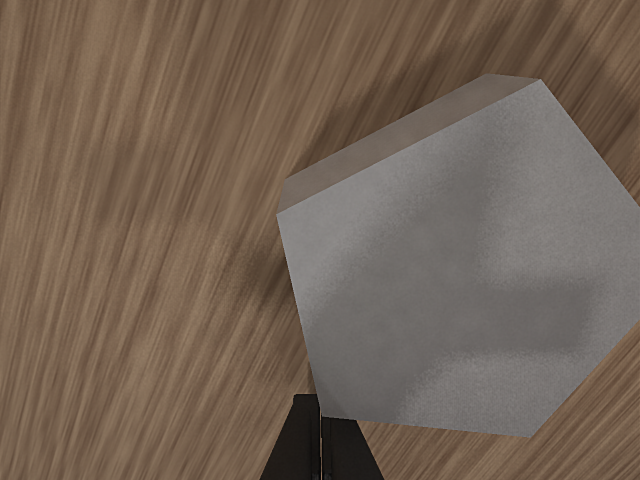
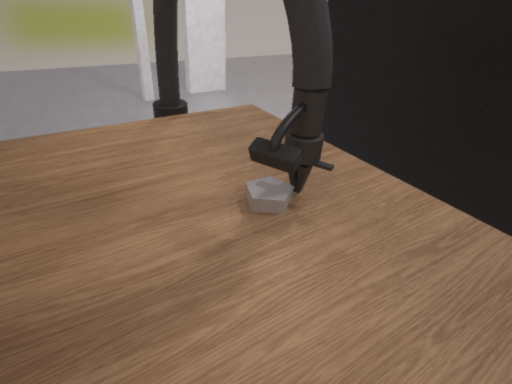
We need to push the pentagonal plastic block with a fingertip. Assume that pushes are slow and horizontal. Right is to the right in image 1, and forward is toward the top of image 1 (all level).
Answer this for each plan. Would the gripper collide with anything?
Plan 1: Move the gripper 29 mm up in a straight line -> No.
